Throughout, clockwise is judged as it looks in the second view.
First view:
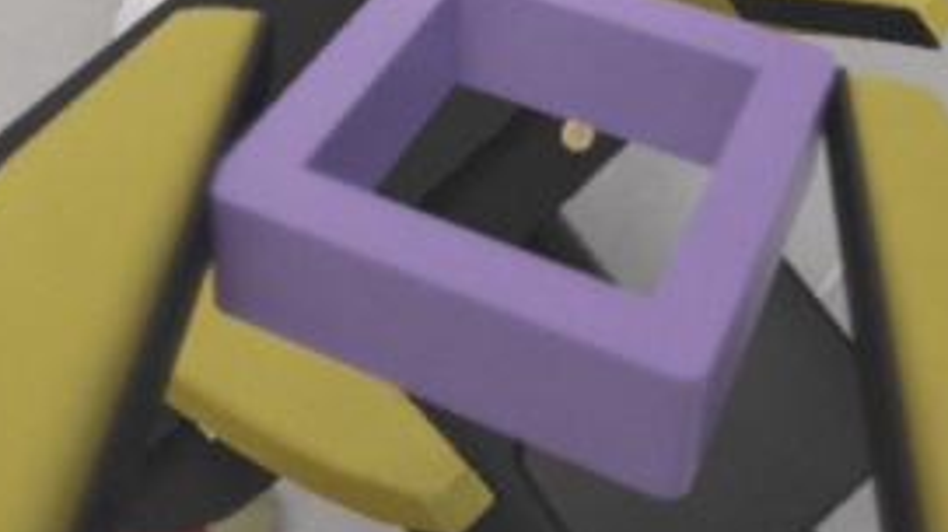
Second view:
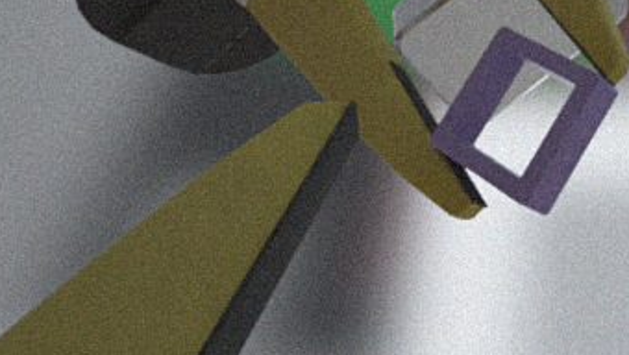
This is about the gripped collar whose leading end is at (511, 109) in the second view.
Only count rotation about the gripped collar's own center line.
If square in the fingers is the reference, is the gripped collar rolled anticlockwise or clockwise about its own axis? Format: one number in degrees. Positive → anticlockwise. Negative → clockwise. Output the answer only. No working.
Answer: 19
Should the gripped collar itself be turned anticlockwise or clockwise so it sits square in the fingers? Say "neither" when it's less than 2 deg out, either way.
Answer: Clockwise
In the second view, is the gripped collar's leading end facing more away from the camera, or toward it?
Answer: Toward
